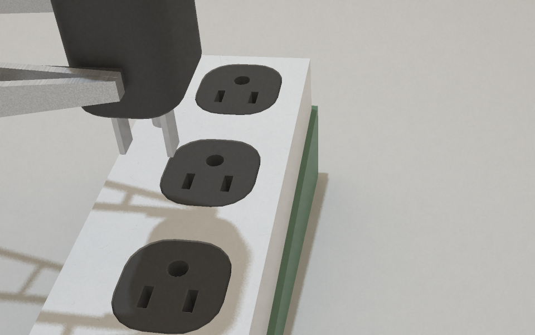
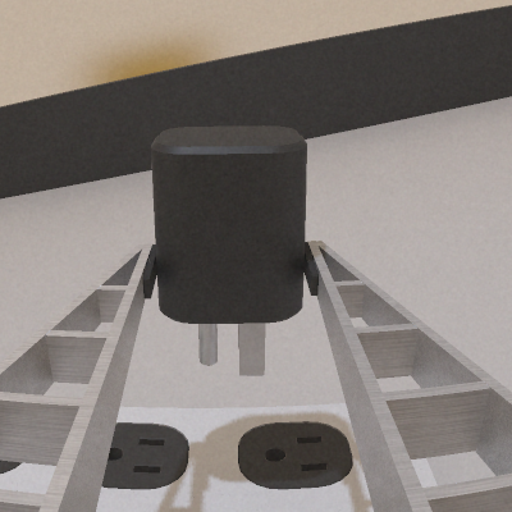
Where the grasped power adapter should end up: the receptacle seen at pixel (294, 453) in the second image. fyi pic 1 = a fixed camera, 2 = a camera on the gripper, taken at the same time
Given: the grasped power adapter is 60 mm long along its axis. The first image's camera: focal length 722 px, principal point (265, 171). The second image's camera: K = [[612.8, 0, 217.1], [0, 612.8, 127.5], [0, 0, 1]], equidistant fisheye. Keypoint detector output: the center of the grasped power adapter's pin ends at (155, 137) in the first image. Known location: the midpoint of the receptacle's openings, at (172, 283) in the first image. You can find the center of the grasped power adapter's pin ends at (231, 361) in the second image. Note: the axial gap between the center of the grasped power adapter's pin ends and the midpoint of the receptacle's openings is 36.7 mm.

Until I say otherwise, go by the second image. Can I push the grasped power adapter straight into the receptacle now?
Not yet. Shift the grasped power adapter 18.1 mm to the right and 5.2 mm away from the viewer. Then guide it straight in.
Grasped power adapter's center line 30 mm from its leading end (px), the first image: (134, 36)
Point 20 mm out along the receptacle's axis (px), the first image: (161, 232)
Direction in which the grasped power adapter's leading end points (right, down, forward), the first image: [0.07, 0.76, 0.65]
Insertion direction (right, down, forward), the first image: [0.07, 0.76, 0.65]
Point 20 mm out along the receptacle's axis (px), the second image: (297, 401)
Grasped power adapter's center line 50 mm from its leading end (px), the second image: (229, 178)
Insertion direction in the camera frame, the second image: [0.02, 0.98, 0.19]
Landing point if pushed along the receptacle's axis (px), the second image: (232, 463)
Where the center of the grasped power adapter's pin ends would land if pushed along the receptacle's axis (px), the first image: (175, 234)

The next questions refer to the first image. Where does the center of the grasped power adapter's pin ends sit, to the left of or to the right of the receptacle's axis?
Right

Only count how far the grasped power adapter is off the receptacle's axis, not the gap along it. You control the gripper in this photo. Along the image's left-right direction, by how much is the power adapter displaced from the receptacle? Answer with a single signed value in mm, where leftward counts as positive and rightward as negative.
-3.8 mm
